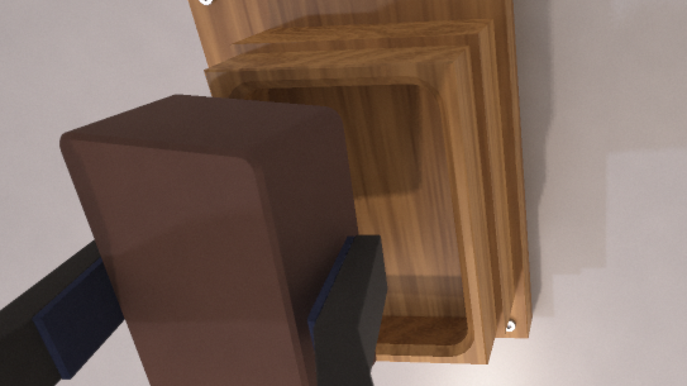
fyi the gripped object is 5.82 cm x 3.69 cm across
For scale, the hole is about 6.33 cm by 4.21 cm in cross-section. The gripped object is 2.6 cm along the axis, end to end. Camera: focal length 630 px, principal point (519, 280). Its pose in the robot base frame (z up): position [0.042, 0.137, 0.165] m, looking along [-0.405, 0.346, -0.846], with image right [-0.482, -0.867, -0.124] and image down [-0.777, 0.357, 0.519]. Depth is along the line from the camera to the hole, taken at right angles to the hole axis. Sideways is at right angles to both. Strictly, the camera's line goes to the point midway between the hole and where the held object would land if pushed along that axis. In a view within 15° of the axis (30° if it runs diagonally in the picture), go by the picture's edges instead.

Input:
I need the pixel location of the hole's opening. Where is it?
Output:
(360, 234)
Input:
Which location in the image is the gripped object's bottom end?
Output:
(282, 240)
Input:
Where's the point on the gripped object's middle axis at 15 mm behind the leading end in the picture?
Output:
(236, 275)
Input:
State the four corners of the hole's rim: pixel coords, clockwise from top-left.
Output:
(229, 92), (434, 85), (468, 351), (304, 346)
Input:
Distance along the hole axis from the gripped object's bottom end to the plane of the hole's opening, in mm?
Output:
10 mm
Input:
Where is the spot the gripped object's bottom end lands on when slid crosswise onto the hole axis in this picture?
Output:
(344, 255)
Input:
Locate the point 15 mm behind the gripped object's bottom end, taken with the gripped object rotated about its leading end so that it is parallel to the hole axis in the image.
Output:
(247, 277)
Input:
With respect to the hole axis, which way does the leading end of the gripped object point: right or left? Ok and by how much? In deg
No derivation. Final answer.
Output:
6.5° right
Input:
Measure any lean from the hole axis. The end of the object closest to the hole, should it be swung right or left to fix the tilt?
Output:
It should be swung left.
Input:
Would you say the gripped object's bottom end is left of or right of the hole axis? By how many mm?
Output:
11 mm left
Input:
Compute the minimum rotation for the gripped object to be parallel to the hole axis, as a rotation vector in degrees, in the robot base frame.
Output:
[7, -5, 0]
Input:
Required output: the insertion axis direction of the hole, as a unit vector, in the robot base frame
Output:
[0.00, 0.00, -1.00]
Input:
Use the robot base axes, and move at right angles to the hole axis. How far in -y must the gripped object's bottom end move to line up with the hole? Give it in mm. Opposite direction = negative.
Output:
+10
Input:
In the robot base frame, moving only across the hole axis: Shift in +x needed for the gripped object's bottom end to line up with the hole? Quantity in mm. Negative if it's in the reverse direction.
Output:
-9
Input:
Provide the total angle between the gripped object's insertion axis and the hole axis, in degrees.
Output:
8.1
